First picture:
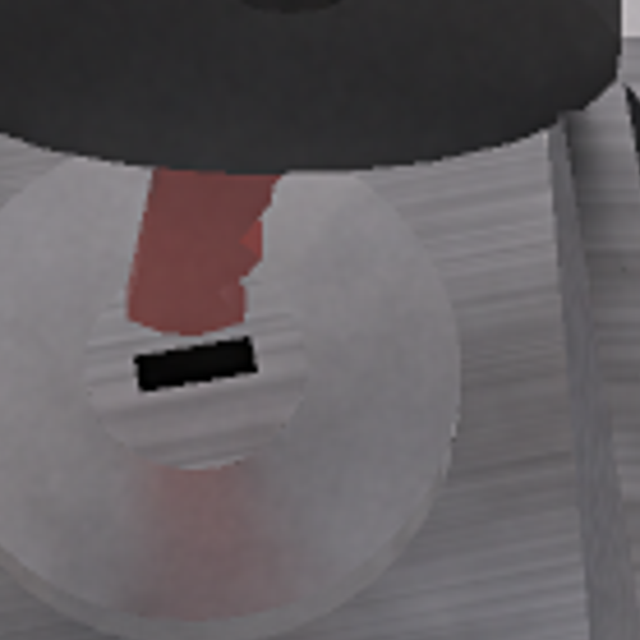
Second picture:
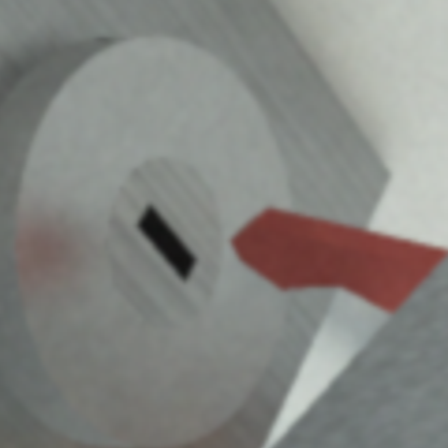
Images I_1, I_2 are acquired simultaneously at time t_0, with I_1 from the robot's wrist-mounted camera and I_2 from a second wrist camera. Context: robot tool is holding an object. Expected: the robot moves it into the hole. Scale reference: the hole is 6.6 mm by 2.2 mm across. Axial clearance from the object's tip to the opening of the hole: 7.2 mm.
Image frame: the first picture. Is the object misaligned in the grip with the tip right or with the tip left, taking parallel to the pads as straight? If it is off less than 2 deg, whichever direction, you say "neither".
Left
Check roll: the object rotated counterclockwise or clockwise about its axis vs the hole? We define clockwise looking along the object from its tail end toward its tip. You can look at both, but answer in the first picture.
Clockwise
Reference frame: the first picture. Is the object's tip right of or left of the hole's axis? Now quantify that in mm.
1 mm left
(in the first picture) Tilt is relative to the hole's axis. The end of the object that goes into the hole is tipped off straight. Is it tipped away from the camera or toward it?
away
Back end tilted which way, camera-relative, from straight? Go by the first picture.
Toward the camera.
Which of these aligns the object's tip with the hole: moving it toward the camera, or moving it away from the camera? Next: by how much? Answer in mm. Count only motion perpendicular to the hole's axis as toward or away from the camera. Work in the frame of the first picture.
0 mm
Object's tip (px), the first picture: x=182, y=317
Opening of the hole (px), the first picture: x=195, y=364
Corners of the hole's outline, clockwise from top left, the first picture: x=133, y=356, x=250, y=335, x=258, y=372, x=140, y=393
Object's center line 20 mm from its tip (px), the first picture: x=215, y=208
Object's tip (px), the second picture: x=242, y=241
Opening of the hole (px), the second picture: x=167, y=243
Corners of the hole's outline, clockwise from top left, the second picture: x=148, y=201, x=197, y=259, x=184, y=284, x=135, y=226
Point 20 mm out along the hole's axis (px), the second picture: x=401, y=245
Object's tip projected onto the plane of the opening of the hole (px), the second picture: x=161, y=240
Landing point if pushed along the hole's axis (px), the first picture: x=186, y=370
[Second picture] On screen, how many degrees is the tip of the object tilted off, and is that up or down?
10°, up
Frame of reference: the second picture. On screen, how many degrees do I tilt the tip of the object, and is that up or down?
10°, down
